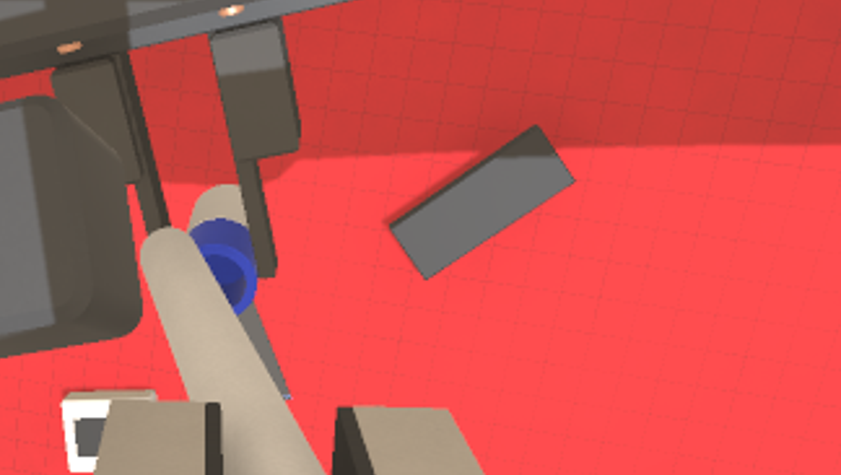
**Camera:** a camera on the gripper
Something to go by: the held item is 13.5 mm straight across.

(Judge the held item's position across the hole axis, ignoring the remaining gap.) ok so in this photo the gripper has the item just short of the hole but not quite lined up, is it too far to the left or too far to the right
too far to the left

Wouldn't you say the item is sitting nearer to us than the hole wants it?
Yes

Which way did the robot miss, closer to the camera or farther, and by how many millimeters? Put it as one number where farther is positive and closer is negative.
-5 mm

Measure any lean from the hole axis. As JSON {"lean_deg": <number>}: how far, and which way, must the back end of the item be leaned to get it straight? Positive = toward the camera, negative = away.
{"lean_deg": -9.8}

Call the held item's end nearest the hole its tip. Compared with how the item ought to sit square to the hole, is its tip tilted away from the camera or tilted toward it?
Away from the camera

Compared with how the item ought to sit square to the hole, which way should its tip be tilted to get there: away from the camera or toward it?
Toward it

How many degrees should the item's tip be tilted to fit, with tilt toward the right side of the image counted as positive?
12.2°

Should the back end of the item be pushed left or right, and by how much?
Left, 12.2°

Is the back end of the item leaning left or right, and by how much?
Right, 12.2°
